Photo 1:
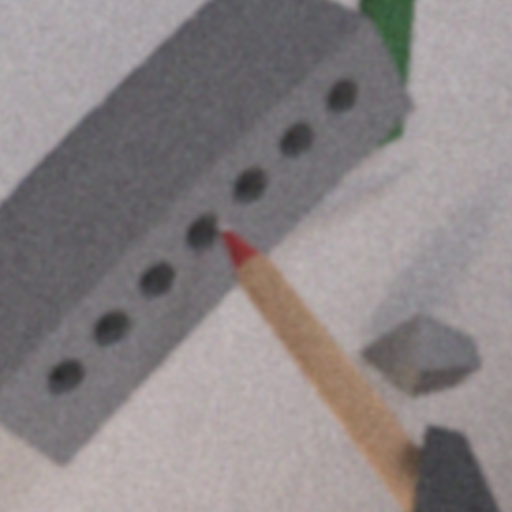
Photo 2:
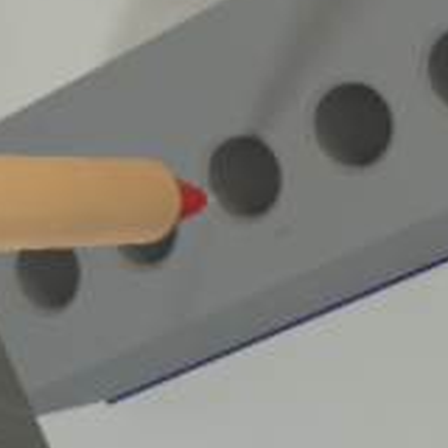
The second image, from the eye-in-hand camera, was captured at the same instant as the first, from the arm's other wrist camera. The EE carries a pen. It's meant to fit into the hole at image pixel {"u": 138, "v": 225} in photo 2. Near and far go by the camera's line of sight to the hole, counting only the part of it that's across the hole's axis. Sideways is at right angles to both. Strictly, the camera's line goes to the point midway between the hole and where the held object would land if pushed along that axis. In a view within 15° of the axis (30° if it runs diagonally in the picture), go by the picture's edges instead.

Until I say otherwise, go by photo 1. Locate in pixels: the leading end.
(217, 221)
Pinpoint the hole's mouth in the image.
(252, 187)
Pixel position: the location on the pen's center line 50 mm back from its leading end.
(330, 372)
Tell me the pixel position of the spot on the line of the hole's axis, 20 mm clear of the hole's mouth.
(306, 228)
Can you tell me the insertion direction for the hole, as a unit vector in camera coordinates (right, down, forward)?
[-0.66, -0.53, 0.54]
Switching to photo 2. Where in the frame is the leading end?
(213, 199)
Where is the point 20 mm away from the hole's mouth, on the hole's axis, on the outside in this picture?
(35, 238)
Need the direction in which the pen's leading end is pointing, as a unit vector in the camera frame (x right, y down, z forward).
[0.54, 0.09, 0.84]
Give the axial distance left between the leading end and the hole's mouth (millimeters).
1 mm
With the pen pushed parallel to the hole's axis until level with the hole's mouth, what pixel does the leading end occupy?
(218, 199)
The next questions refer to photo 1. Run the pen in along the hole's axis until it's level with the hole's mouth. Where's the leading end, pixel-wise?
(214, 219)
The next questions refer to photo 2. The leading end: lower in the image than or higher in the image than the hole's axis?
higher
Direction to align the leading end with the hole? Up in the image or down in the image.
down
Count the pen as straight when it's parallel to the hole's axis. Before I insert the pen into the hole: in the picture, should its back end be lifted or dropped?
Dropped
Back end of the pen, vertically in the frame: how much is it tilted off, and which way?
2°, up
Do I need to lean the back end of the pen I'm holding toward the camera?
No.
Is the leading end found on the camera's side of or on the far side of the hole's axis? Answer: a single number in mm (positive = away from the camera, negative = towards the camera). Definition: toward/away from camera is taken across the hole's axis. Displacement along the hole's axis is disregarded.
-10
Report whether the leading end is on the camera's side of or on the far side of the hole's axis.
camera's side
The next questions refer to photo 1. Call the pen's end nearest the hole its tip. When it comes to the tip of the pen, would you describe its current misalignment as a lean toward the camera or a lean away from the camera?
Away
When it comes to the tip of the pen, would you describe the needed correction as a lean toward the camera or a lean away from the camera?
Toward
